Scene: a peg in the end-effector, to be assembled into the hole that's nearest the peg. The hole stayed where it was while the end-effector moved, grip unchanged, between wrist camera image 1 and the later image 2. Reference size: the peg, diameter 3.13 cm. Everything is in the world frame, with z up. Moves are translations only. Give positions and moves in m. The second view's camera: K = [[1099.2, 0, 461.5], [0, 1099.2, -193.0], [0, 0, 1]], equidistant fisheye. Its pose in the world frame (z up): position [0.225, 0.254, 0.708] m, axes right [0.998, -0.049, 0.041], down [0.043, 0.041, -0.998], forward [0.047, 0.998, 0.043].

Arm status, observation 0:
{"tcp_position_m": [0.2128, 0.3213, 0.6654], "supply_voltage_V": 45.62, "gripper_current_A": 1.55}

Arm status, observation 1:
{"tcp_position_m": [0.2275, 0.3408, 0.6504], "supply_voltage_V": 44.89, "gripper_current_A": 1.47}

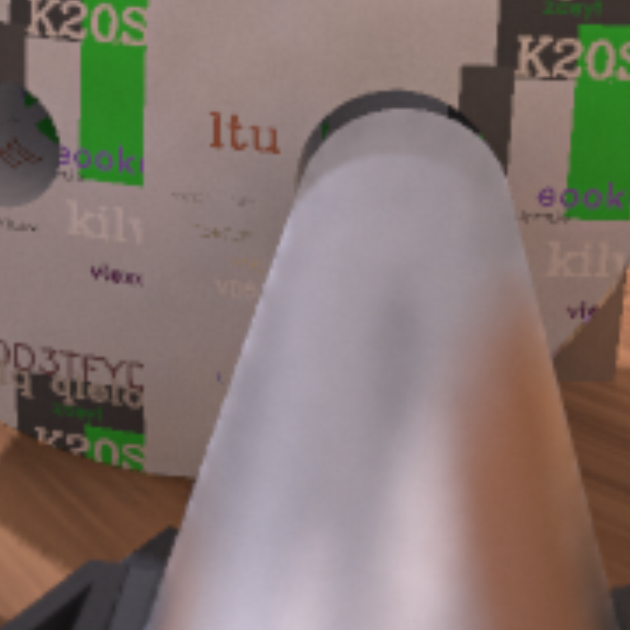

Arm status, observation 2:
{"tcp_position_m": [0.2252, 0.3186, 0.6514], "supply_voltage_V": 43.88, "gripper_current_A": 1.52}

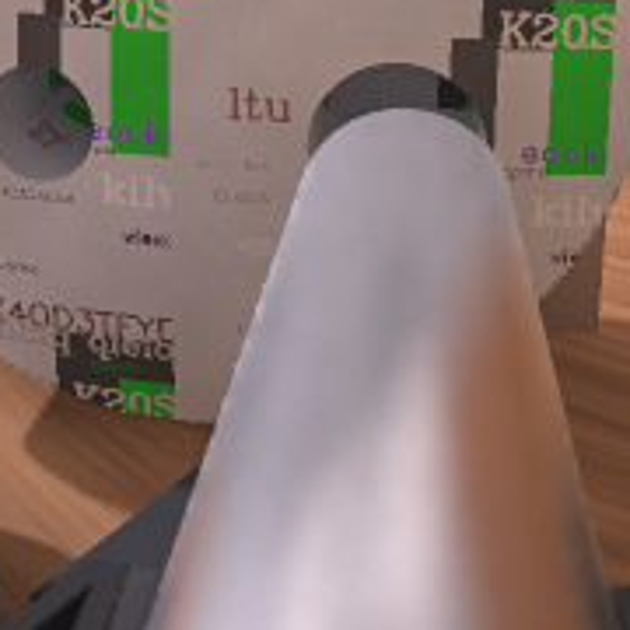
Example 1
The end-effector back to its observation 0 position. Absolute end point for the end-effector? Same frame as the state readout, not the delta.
[0.2128, 0.3213, 0.6654]

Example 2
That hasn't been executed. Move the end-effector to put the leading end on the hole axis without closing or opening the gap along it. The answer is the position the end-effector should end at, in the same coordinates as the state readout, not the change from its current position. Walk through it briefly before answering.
Now at [0.2252, 0.3186, 0.6514]
Move by [-0.0015, 0.0000, 0.0000]
x: 0.2252 - 0.0015 = 0.2237
y: 0.3186 + 0.0000 = 0.3186
z: 0.6514 + 0.0000 = 0.6514
Answer: [0.2237, 0.3186, 0.6514]
